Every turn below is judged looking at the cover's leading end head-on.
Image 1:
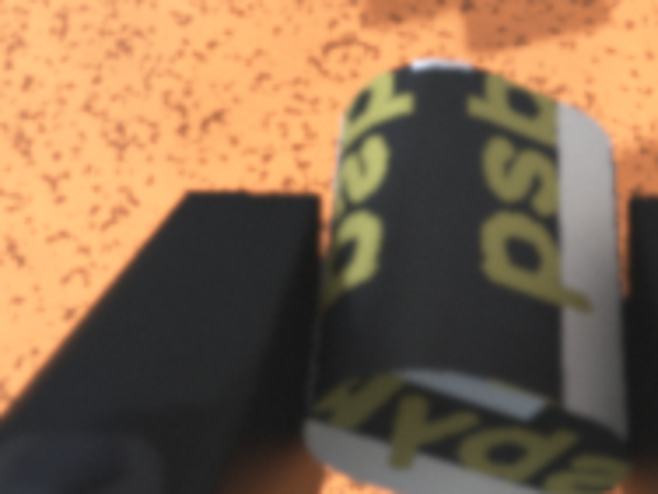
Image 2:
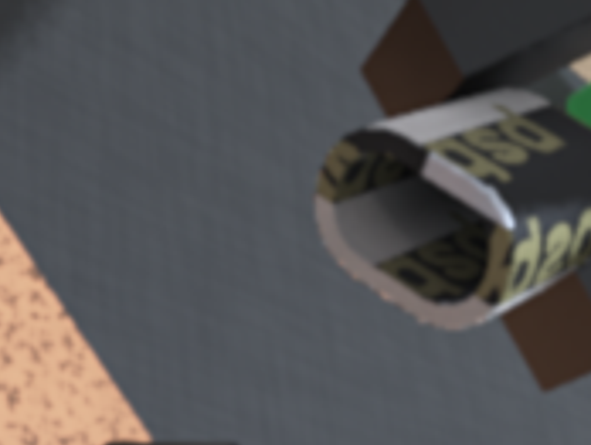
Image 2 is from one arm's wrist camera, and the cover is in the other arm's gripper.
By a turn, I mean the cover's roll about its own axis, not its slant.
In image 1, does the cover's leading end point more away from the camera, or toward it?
Away
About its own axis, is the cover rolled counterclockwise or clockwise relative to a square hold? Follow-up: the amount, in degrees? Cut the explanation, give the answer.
32 degrees counterclockwise
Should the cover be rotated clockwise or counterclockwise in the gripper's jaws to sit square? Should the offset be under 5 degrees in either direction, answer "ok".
Clockwise
